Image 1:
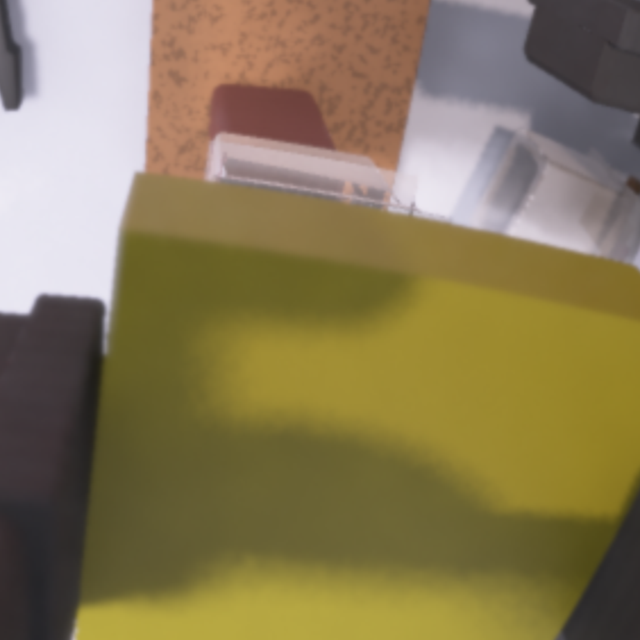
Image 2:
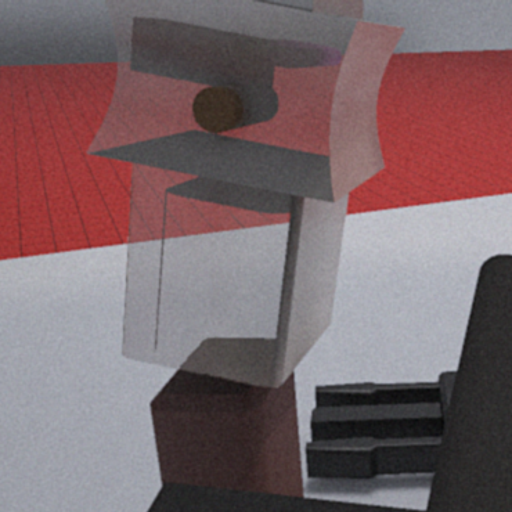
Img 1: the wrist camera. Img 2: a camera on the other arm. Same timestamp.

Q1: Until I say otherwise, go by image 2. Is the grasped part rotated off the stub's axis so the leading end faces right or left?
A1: Left
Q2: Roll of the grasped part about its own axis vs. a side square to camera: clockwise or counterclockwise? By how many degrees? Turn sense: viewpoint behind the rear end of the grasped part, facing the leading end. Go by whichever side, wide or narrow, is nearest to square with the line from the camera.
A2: Clockwise, 17°
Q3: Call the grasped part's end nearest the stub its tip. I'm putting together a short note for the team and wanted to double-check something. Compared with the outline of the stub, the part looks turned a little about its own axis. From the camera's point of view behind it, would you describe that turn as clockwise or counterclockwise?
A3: Clockwise
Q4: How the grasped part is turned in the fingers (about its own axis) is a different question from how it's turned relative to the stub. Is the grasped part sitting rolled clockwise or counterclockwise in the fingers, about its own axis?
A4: Clockwise
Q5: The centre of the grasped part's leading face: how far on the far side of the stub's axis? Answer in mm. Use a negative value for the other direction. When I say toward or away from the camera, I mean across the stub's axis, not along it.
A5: -0.5
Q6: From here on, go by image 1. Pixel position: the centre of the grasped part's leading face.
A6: (286, 196)
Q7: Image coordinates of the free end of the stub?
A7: (282, 196)
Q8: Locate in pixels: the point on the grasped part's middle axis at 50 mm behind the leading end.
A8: (325, 334)
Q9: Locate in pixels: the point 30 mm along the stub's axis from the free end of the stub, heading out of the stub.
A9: (307, 297)
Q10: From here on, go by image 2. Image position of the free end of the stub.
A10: (224, 363)
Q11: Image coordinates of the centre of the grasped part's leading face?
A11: (236, 338)
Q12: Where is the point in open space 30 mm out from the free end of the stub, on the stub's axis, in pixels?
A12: (197, 119)
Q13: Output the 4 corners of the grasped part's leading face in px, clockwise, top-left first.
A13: (117, 358), (203, 297), (332, 323), (278, 391)
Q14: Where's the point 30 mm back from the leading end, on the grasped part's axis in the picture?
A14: (261, 91)
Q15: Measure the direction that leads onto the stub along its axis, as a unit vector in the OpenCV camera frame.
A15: [0.00, 0.92, 0.39]
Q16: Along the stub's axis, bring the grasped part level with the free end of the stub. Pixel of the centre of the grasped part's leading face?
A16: (239, 363)
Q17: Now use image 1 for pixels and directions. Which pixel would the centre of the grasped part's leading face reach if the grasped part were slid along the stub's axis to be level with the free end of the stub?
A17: (283, 187)
